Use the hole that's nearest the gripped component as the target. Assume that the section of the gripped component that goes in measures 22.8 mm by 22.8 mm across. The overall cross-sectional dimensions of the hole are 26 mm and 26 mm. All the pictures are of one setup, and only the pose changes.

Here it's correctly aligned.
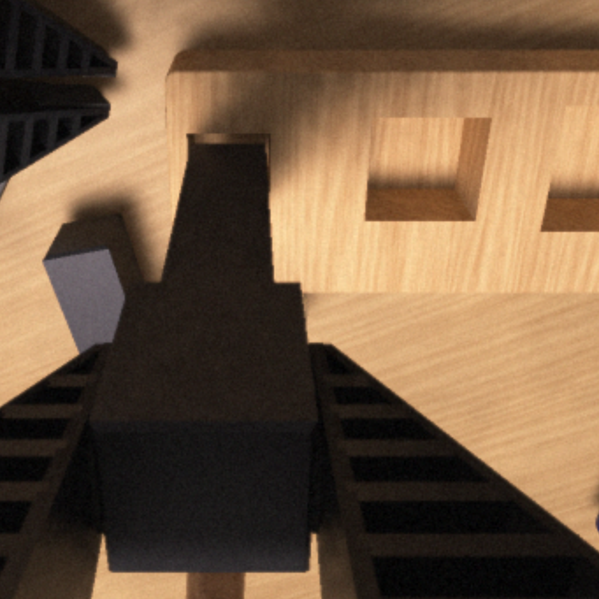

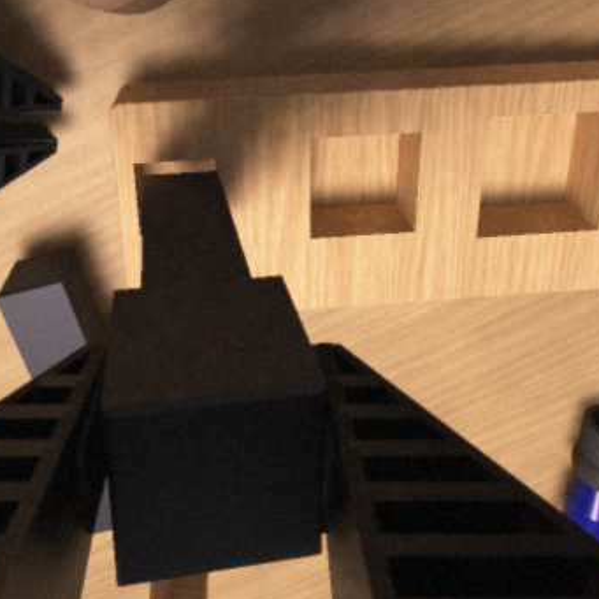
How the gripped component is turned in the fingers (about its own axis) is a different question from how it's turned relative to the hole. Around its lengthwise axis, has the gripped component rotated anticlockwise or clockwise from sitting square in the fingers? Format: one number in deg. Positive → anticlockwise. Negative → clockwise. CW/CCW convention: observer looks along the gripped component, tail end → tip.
1
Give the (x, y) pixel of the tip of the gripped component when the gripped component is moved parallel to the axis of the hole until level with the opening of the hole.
(182, 196)

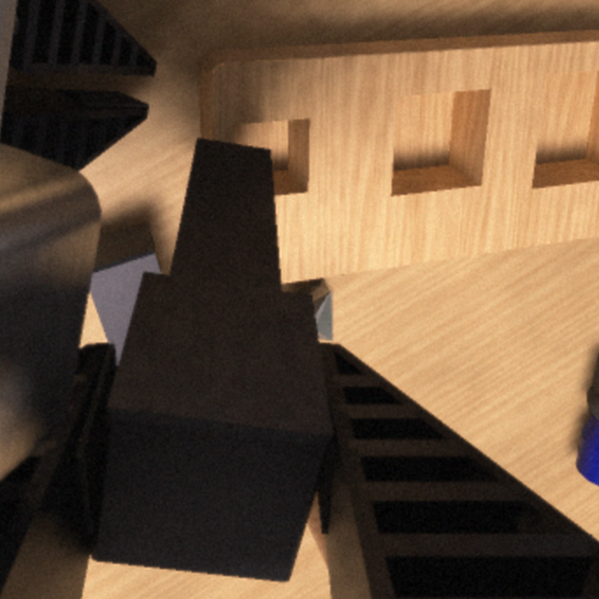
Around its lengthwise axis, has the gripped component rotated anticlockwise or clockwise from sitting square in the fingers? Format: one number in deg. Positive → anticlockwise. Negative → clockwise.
-10
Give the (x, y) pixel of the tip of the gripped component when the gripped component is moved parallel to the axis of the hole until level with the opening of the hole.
(224, 167)

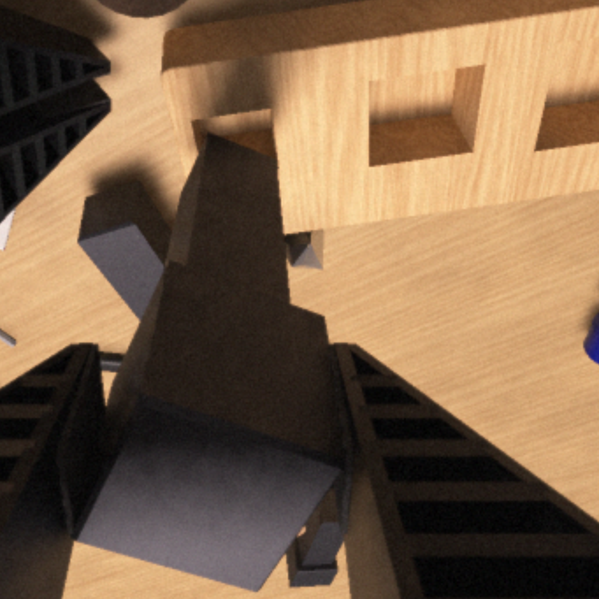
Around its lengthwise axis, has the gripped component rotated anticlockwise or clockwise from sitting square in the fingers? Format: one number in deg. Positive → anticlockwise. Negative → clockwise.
-24
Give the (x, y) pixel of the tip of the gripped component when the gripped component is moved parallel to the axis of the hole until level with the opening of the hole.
(226, 147)

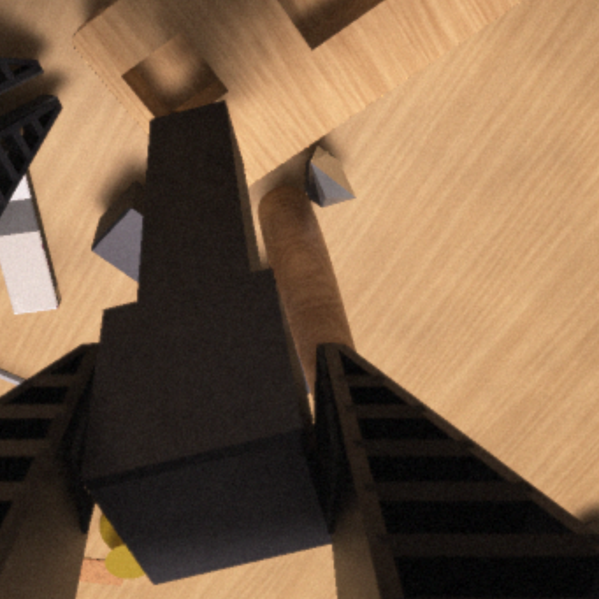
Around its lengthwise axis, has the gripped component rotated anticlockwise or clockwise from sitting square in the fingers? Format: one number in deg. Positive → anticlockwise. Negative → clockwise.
13
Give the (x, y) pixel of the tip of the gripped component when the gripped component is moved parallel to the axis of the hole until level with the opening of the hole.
(197, 110)
